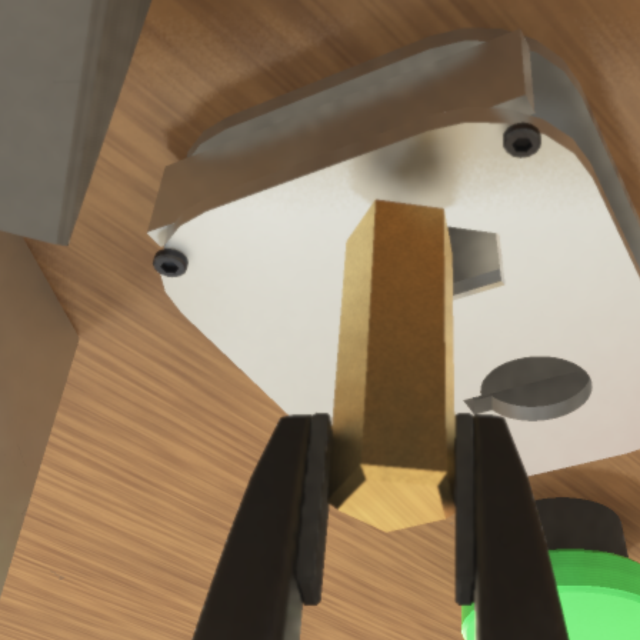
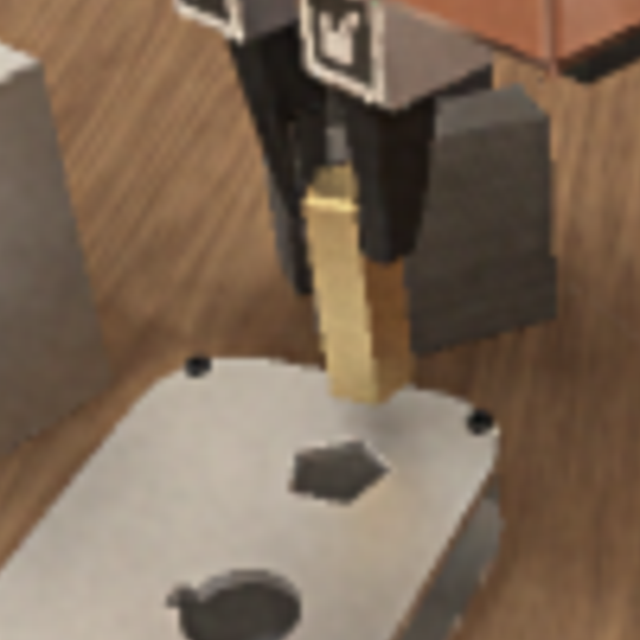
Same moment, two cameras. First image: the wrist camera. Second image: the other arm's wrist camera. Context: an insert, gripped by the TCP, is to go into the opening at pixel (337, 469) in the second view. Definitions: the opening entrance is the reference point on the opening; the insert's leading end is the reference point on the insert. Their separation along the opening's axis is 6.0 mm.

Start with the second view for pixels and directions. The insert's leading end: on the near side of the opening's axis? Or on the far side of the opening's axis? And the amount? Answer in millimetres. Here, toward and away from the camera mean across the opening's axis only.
far side, 12 mm

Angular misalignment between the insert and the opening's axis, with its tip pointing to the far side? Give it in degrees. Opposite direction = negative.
1

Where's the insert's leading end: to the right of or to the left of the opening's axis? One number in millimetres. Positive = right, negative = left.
7

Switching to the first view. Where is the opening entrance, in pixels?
(450, 264)

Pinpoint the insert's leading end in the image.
(402, 230)

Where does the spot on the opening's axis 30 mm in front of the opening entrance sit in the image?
(450, 455)

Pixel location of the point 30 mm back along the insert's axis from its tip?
(396, 442)

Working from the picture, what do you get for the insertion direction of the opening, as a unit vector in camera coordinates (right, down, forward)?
[0.00, -0.77, 0.64]

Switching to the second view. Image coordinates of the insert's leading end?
(370, 385)

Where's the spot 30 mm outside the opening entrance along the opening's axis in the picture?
(314, 308)

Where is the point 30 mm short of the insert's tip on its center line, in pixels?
(350, 223)

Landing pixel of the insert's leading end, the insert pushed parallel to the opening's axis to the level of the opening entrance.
(374, 415)

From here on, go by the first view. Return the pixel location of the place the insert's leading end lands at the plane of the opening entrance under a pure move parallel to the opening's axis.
(404, 196)

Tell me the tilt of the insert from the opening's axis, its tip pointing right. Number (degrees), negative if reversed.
-1
